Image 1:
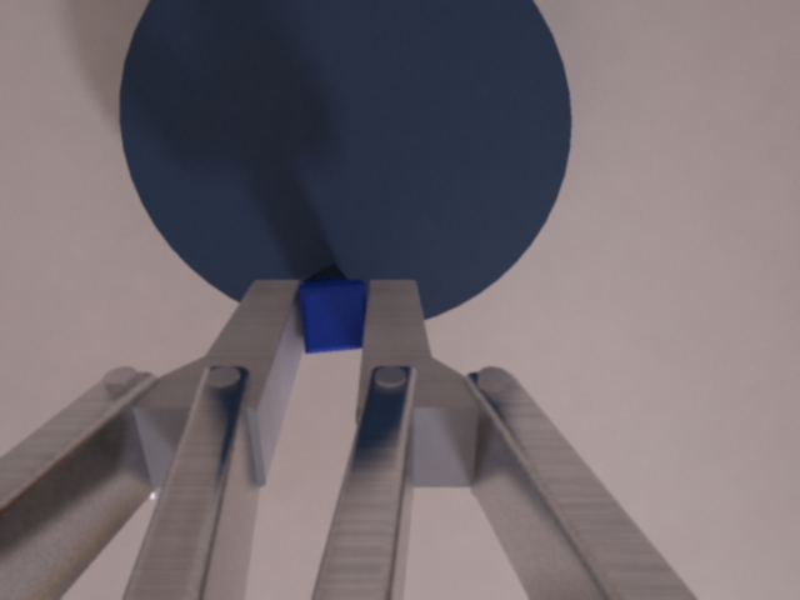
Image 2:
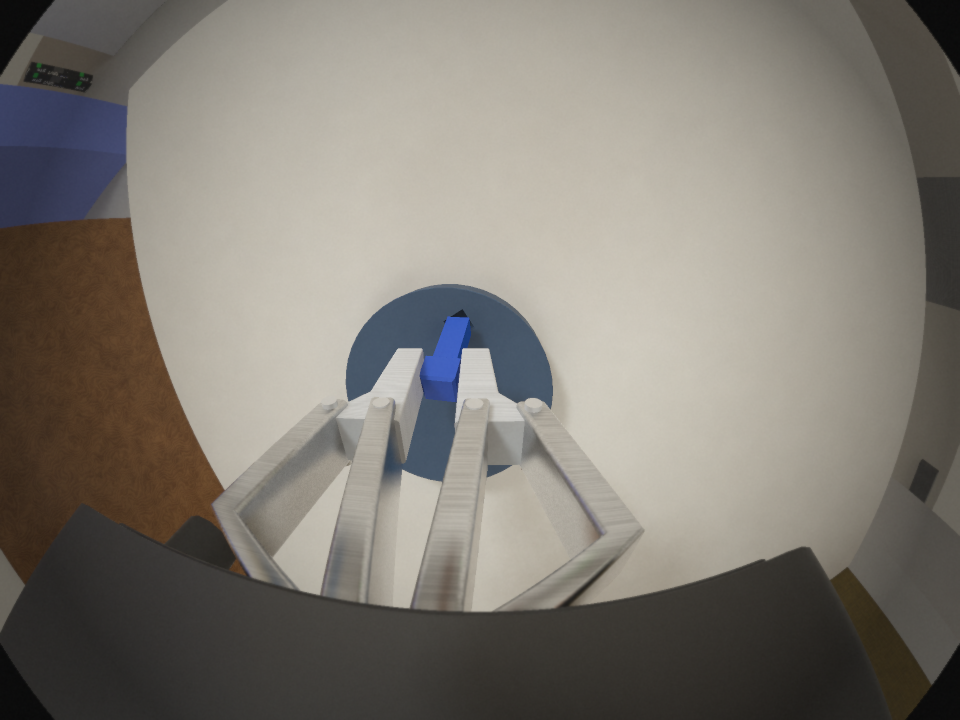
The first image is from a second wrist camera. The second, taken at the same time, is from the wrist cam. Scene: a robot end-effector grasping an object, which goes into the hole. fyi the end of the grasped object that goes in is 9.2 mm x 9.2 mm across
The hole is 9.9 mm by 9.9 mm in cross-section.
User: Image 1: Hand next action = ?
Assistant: Tilt the object's rear end 3° to the left and 29° further from the camera, pivoting on its tip. Turn it 33° anticlockwise, as seen from its rear end. Shift the object 1 mm to the right. Then push it straight in.
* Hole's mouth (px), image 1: (330, 285)
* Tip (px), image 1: (327, 295)
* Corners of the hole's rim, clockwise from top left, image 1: (302, 281), (334, 262), (356, 289), (326, 306)
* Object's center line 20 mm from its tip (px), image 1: (331, 307)
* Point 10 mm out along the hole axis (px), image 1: (328, 309)
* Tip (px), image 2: (459, 325)
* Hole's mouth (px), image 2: (459, 324)
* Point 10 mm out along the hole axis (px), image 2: (456, 329)
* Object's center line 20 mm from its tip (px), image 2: (448, 359)
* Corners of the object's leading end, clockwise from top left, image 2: (447, 316), (469, 317), (471, 334), (450, 333)
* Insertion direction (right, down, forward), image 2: [0.05, -0.29, 0.96]
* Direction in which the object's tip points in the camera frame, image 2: [0.17, -0.71, 0.69]
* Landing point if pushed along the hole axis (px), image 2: (460, 323)
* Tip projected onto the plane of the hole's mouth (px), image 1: (327, 286)
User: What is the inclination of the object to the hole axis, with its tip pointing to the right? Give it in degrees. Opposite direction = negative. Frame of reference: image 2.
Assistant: 7
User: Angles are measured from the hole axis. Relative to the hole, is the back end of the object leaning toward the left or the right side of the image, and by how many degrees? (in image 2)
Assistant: Toward the left side, 7 degrees
